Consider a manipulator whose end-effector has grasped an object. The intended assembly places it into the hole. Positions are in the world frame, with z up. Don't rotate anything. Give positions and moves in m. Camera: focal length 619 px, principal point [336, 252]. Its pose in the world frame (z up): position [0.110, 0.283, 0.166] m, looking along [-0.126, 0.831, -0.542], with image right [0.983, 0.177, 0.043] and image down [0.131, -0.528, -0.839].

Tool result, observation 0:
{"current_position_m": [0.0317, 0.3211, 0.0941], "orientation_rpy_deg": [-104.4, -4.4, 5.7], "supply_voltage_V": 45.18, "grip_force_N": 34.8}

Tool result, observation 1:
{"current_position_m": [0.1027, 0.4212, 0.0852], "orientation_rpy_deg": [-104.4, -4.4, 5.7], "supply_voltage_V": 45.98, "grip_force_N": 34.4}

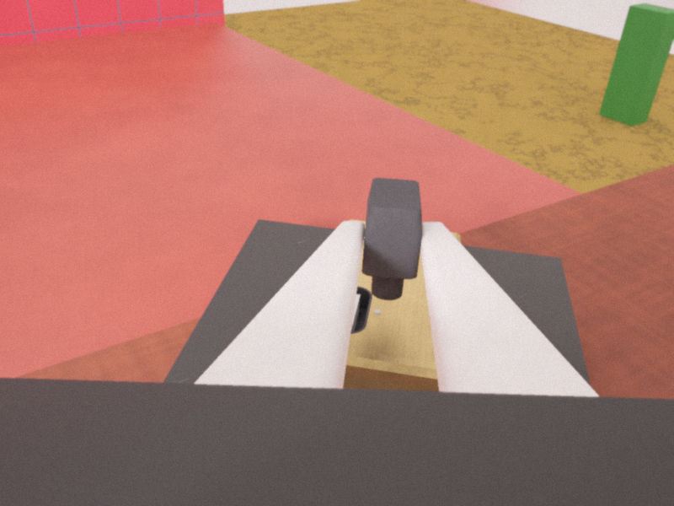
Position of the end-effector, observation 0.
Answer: [0.0317, 0.3211, 0.0941]
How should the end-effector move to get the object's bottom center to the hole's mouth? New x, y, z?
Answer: [0.0939, 0.4233, 0.0729]
